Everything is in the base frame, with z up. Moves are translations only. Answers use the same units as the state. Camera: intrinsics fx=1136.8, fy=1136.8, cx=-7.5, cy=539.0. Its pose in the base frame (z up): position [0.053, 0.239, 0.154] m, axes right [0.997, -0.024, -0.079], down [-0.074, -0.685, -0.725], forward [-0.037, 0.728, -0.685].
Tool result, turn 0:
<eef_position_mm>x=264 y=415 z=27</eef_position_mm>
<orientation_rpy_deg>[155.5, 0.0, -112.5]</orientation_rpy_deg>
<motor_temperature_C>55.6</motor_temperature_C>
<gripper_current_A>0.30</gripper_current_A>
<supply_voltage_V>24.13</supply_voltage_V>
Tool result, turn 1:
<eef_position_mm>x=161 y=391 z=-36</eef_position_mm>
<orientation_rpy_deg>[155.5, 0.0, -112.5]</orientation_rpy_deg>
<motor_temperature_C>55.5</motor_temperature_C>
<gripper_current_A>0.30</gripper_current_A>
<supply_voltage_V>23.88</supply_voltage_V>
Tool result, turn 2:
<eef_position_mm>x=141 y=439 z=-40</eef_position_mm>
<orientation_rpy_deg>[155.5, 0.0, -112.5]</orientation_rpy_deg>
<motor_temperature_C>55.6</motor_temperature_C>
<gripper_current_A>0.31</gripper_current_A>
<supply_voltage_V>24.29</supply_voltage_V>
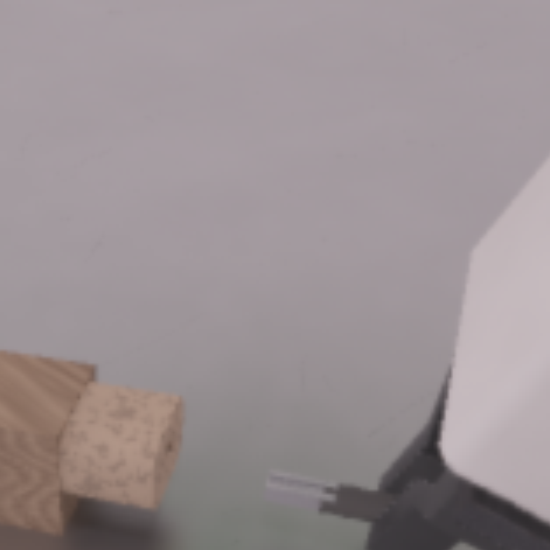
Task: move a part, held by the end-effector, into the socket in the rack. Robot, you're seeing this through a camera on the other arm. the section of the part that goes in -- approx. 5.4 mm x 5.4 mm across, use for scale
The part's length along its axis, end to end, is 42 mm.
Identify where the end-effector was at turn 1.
x=161 y=391 z=-36
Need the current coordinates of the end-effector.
x=141 y=439 z=-40
